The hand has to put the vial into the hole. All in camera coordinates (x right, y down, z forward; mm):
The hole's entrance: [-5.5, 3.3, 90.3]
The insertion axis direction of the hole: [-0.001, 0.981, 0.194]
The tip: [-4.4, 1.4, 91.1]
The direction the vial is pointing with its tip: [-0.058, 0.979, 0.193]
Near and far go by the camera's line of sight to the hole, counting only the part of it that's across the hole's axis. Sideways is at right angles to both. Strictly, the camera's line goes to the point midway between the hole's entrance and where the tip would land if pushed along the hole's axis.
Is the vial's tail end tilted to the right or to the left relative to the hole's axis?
Right

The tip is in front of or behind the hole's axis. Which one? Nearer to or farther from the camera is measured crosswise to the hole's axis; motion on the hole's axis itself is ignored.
Behind

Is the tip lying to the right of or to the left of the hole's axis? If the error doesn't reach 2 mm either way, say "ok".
ok
